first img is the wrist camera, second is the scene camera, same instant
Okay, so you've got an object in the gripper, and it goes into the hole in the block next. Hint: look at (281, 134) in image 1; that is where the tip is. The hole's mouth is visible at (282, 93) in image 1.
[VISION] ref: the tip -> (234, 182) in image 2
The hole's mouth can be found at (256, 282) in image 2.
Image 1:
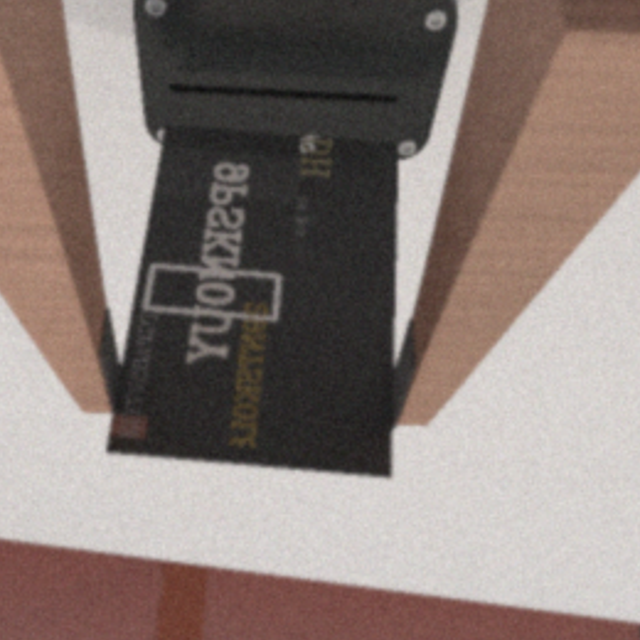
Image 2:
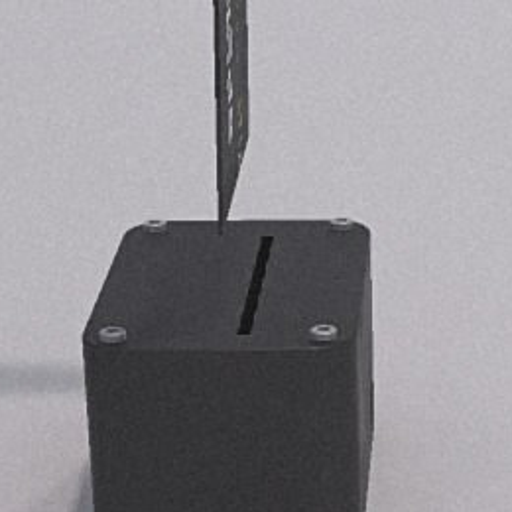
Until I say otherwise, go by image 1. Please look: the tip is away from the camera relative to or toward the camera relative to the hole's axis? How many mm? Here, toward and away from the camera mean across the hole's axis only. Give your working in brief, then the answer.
Image 1: tip at (281, 134), hole at (282, 93)
Image 2: tip at (234, 182), hole at (256, 282)
Let g be the gap along the axis, d the offset away from image 1's camera, and s the offset to the right in image 1
s ≈ 0.2 mm
In image 1 it looks 8.5 mm out along the axis: 0.62 g + 0.79 d = 8.5
In image 2 it looks 17.0 mm out along the axis: 0.95 g - 0.02 d + 0.3 s = 17.0
Solving: g = 17.8 mm, d = -3.2 mm
So: 3.2 mm toward
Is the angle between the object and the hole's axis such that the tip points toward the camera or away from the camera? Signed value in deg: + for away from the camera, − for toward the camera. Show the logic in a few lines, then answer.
If it were straight, the object would be seen about 41° from end-on
It's seen about 42° from end-on
Its back end leans 42 - 41 = 1° away from the camera, so its tip points toward the camera
So: -1
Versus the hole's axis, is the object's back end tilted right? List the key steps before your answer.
Tip at (281, 134)
50 mm back along its center line: (263, 310)
If it were straight, that would be at (272, 306)
The difference has a component of 9.0 px left
At about 4.88 px/mm, that's 9.0 / 4.88 = 1.8 mm
Its back end leans asin(1.8 / 50) = 2° that way, so its tip points right
So: No
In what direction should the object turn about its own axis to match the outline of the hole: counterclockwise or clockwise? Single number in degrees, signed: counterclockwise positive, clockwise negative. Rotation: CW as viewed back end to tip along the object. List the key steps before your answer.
Across its tip, its midline runs from (171, 126) to (393, 143)
Matched to the hole, that would run from (171, 126) to (393, 143)
So it's rolled about 0°
So: 0
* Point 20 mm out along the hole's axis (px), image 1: (279, 152)
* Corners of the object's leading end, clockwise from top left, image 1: (171, 124), (393, 141), (392, 144), (171, 127)
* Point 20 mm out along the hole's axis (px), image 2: (252, 169)
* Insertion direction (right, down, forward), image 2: [0.03, 0.91, 0.41]
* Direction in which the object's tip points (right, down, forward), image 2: [0.00, 0.89, 0.45]
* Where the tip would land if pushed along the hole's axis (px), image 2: (238, 281)
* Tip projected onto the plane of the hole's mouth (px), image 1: (284, 82)
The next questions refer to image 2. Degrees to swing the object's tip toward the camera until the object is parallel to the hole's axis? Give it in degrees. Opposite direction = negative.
+2
